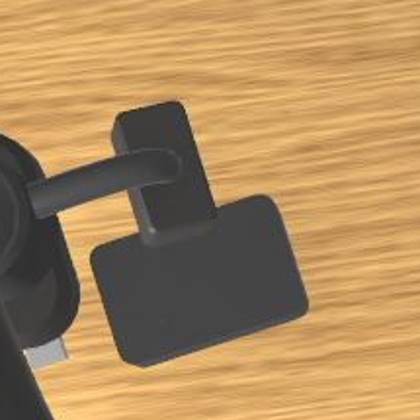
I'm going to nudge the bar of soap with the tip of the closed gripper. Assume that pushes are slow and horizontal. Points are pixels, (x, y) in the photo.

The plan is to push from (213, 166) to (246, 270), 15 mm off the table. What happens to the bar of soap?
It slides, and turns clockwise by about 35° (seen from above).
